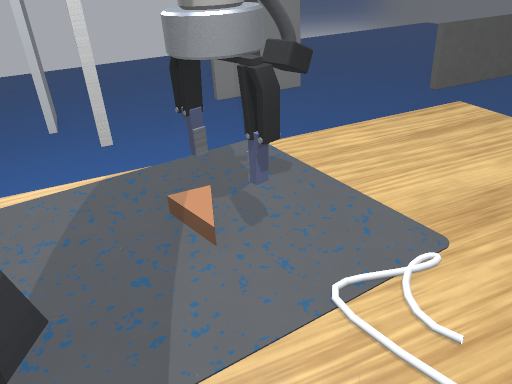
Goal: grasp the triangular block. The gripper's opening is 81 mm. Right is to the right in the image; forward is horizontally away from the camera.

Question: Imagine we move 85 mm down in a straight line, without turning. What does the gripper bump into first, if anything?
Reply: The triangular block
